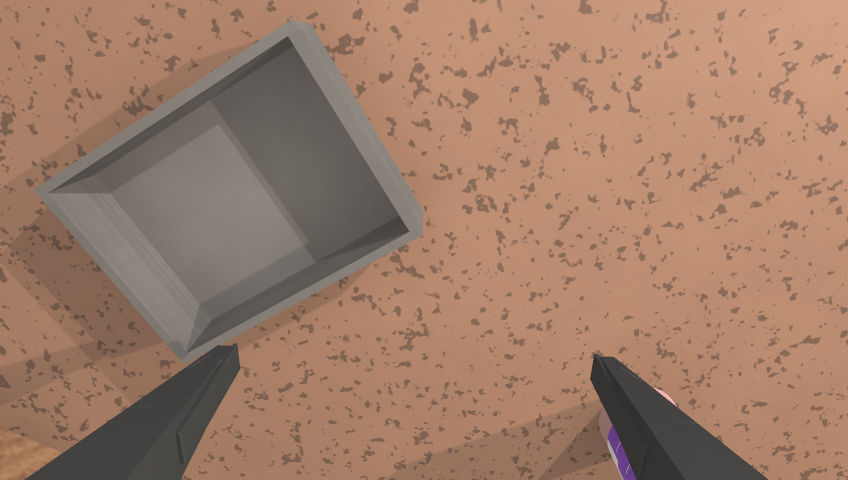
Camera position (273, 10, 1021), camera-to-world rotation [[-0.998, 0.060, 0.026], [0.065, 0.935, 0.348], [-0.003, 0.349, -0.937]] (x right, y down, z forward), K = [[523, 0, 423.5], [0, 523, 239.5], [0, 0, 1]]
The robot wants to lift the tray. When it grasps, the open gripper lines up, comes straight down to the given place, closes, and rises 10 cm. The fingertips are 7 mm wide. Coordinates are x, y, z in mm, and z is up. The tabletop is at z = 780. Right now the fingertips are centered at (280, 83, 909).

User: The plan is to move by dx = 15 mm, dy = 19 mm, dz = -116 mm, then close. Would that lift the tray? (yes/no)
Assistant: yes
